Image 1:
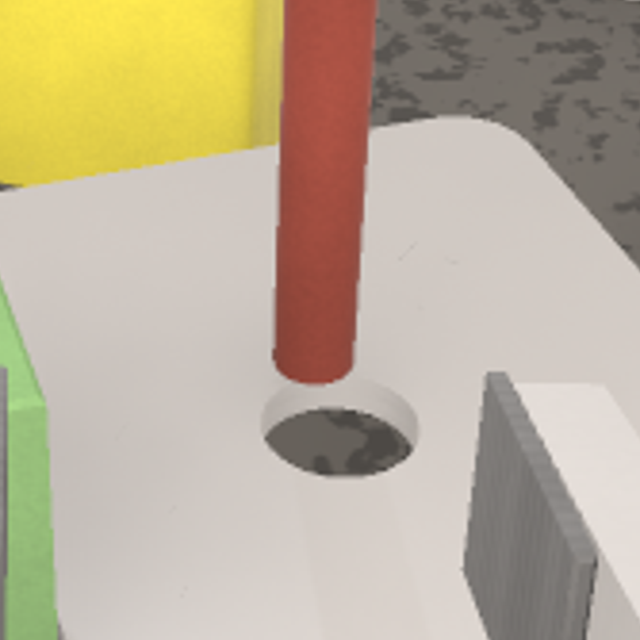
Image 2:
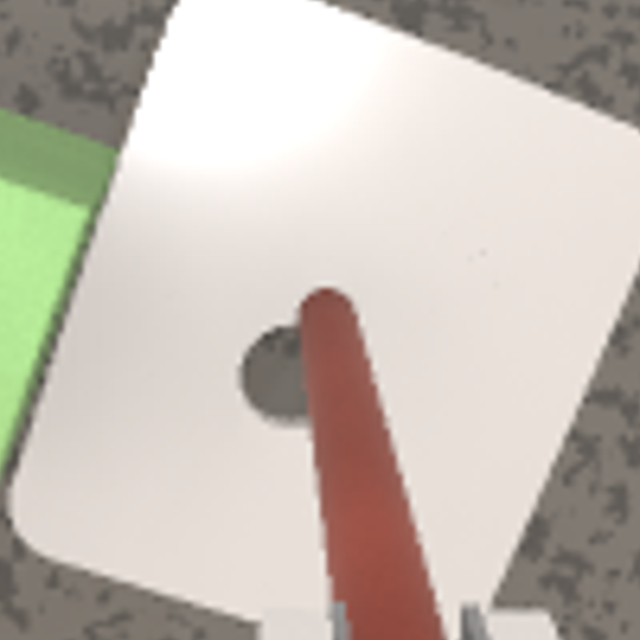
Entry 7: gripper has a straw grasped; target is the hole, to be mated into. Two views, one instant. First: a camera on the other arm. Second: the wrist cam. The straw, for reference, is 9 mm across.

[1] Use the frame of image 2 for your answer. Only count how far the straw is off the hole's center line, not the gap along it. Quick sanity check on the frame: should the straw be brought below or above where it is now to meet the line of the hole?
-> Below
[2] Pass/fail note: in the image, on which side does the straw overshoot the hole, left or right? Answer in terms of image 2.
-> Right
